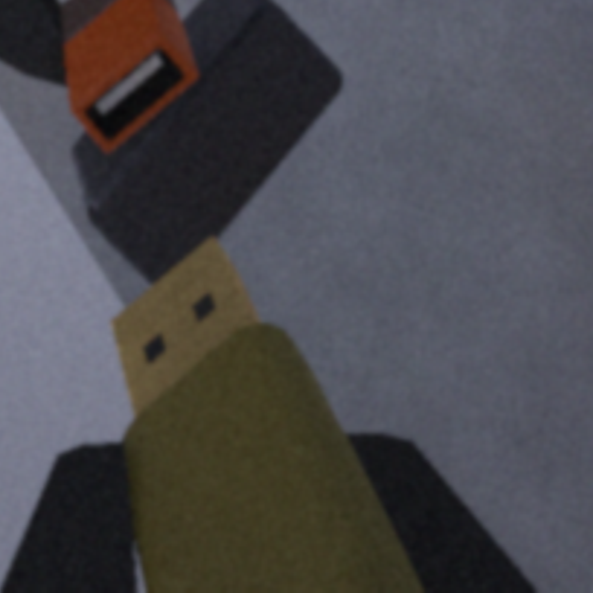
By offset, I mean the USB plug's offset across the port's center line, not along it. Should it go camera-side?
Yes.
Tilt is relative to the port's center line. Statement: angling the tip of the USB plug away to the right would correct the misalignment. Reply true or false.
true
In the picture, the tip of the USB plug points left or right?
left
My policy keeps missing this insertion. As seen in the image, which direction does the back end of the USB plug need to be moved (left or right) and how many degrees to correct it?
Left, 7 degrees
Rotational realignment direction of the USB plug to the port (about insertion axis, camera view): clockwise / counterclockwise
counterclockwise
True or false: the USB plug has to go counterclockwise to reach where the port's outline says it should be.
True.
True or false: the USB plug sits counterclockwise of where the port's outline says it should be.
False.
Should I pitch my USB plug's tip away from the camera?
No.
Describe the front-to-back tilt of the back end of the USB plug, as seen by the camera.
Leaning toward the camera
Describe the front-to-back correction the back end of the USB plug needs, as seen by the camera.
Leaning away from the camera
